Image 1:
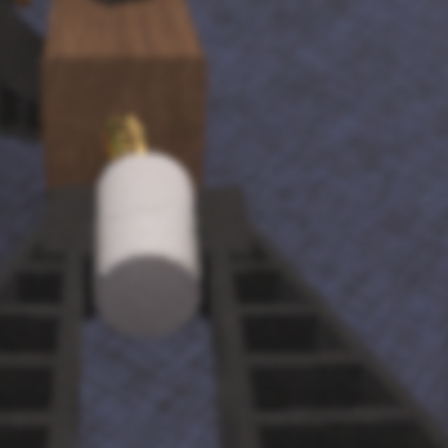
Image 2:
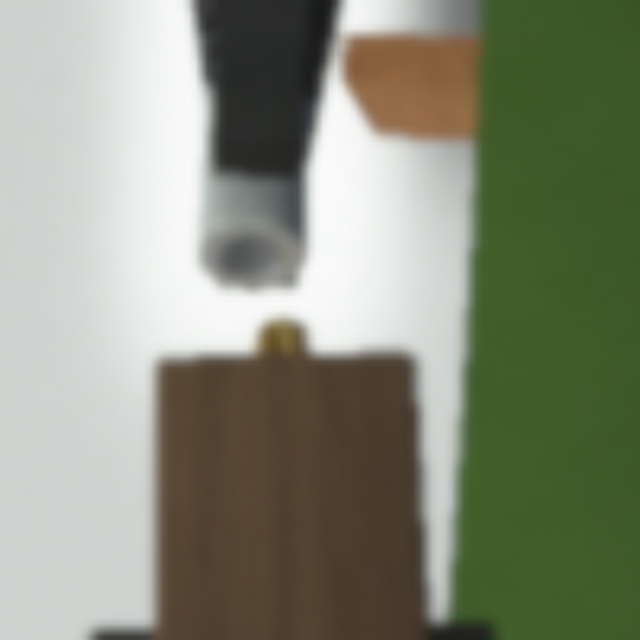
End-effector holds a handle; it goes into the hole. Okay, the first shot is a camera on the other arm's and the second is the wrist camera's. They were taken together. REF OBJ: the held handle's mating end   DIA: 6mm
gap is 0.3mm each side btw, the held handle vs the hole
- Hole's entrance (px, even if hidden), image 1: x=144, y=193
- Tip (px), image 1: x=127, y=171
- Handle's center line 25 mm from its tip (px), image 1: x=122, y=100
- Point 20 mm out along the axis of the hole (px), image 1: x=143, y=124
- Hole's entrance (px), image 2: x=251, y=258
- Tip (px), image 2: x=282, y=332
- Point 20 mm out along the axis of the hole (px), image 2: x=247, y=407
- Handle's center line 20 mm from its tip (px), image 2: x=287, y=490
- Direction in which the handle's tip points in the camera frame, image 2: [-0.01, -0.80, 0.60]
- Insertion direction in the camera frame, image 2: [0.03, -0.82, 0.57]
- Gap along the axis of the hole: 12 mm
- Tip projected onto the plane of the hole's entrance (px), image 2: x=283, y=245
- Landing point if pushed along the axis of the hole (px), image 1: x=127, y=215
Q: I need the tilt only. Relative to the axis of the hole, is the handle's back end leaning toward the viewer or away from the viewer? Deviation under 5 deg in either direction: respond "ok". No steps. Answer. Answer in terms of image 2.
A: ok
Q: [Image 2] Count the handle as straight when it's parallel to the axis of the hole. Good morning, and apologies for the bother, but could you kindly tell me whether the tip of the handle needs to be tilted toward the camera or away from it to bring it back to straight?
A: Toward
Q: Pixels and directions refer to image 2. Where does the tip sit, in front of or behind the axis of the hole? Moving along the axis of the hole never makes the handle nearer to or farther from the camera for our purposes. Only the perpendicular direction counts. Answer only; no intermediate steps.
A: In front
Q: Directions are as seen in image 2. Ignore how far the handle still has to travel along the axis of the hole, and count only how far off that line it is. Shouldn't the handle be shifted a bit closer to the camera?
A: No
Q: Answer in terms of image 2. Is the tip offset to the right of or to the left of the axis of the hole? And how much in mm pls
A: 3 mm right
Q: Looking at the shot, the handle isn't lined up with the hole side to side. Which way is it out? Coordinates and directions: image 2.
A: Right
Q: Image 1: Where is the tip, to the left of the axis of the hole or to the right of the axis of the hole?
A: Left
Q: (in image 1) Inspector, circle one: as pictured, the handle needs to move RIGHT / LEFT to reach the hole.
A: Right
